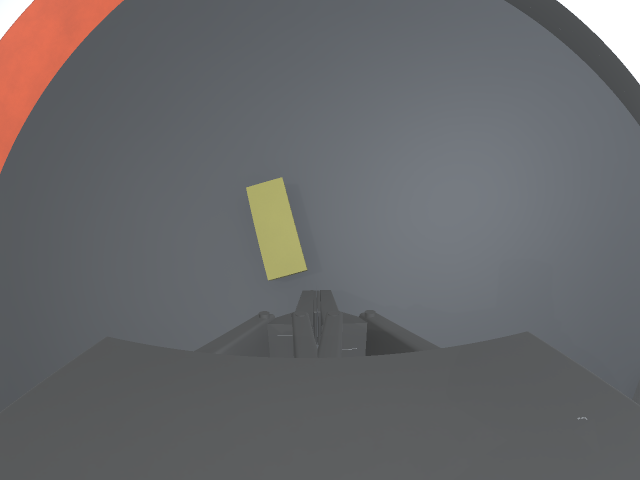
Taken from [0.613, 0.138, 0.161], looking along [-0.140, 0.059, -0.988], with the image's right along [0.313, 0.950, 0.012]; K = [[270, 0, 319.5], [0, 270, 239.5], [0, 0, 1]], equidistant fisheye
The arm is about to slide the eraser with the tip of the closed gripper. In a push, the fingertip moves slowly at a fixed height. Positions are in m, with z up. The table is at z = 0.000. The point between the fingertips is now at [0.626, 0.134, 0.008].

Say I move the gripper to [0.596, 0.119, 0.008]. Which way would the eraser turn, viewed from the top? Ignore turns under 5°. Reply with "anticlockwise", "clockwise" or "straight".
clockwise
